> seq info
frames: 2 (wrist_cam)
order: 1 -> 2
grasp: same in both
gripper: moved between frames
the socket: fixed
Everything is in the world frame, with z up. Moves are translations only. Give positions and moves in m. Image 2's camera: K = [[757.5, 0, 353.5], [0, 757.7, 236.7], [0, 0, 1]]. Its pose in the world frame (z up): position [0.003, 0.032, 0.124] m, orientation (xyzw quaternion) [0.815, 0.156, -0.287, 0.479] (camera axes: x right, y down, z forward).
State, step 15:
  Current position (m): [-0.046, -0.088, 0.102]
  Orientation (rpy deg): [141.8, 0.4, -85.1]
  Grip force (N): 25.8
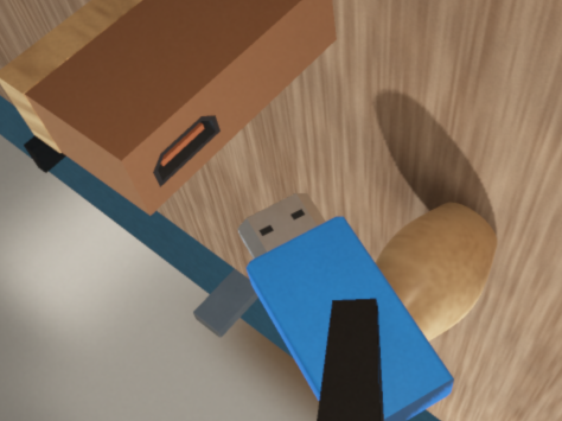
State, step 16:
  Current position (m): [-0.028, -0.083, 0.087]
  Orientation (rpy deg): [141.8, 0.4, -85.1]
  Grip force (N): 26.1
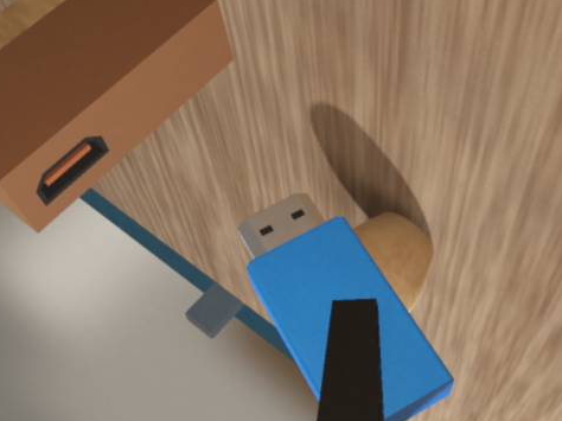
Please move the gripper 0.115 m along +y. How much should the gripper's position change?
[0.000, 0.115, 0.000]
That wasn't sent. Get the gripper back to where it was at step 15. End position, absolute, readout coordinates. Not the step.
[-0.046, -0.088, 0.102]
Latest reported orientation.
[141.8, 0.4, -85.1]
